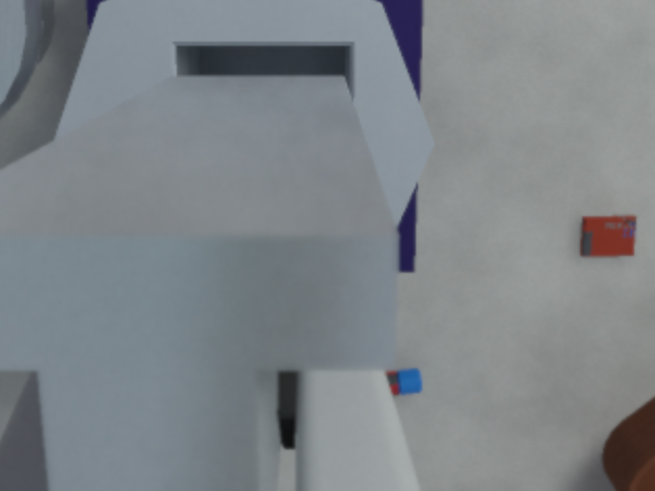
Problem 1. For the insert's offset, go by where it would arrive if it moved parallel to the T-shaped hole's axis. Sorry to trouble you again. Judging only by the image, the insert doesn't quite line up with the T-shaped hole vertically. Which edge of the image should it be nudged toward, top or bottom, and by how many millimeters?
Top, 2.6 mm

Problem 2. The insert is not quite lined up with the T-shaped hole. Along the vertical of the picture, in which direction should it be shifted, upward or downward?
Upward

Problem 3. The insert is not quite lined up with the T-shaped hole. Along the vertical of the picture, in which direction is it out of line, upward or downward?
Downward
